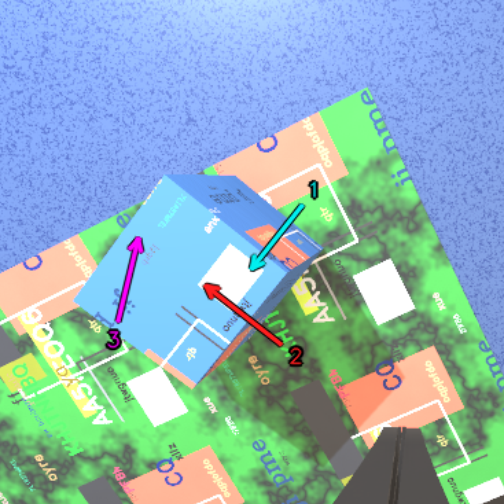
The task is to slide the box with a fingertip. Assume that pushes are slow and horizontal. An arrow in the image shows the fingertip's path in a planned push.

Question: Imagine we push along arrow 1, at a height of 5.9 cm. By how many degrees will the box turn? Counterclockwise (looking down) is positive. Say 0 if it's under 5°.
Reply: -13
